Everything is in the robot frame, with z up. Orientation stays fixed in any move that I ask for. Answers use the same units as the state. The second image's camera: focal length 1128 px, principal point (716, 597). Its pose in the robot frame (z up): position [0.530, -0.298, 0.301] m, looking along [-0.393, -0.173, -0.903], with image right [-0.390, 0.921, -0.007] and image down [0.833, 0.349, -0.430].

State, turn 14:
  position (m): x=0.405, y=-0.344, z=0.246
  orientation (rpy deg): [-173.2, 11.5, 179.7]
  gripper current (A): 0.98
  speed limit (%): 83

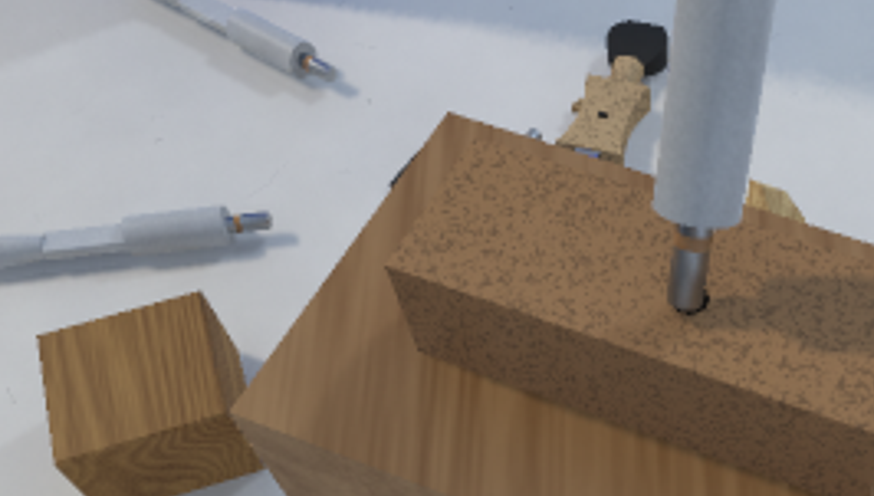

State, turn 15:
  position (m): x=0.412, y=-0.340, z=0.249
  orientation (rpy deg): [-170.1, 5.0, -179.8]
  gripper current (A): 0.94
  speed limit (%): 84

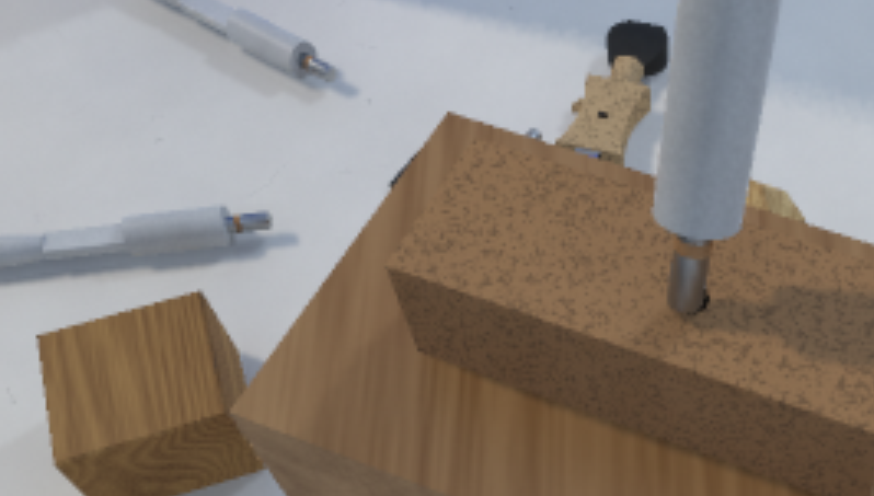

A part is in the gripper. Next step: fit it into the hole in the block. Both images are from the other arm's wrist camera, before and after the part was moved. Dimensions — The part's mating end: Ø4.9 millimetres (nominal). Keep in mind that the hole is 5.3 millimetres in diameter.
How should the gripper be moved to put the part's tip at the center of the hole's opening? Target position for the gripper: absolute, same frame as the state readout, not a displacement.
x=0.410, y=-0.340, z=0.248

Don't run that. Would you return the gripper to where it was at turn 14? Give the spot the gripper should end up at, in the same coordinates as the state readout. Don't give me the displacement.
x=0.405, y=-0.344, z=0.246

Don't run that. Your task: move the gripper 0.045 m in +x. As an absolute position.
x=0.457, y=-0.340, z=0.249
